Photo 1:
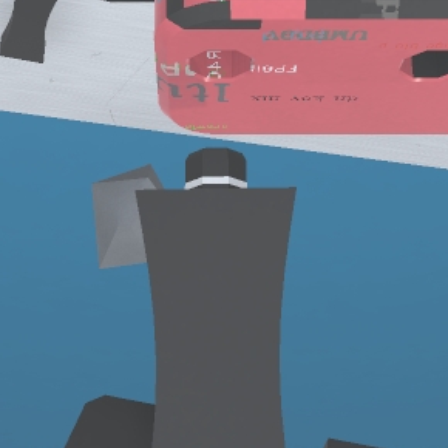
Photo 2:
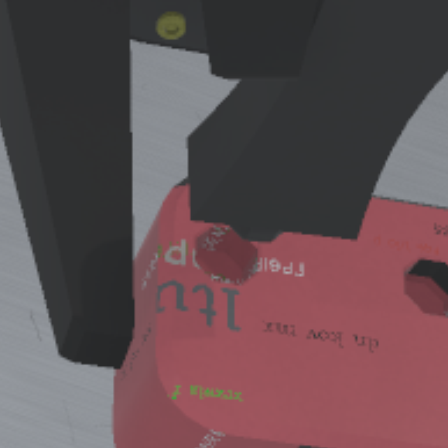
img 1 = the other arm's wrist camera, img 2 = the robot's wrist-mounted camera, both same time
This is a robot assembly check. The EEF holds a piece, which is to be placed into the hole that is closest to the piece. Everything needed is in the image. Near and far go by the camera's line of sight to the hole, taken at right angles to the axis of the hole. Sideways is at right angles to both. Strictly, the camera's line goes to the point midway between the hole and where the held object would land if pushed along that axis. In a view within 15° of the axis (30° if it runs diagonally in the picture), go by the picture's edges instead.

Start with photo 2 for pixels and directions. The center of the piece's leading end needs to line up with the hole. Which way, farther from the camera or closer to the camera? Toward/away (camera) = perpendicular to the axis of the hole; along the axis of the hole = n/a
Farther

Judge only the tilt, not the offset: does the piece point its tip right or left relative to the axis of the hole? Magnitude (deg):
0°
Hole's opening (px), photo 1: x=220, y=66
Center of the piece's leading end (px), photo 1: x=215, y=157
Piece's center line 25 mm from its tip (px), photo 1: x=218, y=391
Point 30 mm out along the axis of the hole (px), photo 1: x=224, y=335
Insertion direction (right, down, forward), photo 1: [0.00, -0.93, 0.36]
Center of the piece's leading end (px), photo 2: x=253, y=217
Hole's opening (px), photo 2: x=227, y=253
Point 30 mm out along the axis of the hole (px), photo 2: x=332, y=83
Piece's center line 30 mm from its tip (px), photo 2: x=373, y=23
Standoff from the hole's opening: 10.2 mm
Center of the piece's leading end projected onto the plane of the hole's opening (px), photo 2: x=222, y=267
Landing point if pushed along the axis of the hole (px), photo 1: x=214, y=73

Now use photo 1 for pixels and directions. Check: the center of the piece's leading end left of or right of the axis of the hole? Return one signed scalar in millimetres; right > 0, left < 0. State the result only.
-0.6

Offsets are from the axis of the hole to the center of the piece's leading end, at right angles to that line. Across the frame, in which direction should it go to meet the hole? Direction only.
right

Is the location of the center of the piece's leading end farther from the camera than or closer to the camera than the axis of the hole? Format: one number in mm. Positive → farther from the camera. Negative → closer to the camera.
+1.8
